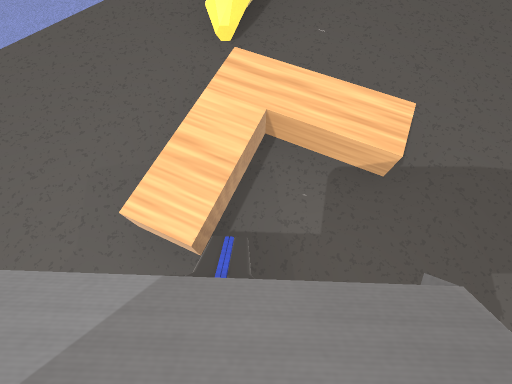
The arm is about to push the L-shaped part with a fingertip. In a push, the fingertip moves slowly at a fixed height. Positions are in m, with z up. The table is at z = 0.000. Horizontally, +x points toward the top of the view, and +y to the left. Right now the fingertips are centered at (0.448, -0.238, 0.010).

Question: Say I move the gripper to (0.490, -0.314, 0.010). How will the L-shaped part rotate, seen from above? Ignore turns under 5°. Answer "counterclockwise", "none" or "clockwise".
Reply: counterclockwise

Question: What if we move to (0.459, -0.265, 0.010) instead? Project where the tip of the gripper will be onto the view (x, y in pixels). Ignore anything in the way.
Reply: (302, 219)
